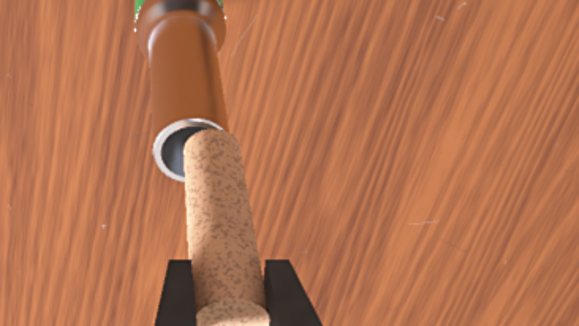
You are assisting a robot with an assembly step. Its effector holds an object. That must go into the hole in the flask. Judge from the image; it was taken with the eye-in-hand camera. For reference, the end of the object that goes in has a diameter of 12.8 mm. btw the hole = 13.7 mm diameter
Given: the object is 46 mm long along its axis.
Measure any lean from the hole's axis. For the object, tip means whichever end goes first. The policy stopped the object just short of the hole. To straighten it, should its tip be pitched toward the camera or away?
Its tip should be pitched away from the camera.
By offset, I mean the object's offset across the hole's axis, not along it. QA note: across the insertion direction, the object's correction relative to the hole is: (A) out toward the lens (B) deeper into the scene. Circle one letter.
B
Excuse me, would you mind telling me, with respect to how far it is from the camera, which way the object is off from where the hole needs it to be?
Too near the camera
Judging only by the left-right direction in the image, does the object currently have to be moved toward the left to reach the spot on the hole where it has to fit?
Yes
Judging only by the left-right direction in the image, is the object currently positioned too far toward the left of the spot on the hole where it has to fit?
No
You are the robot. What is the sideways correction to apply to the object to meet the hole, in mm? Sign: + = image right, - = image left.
-4.2 mm
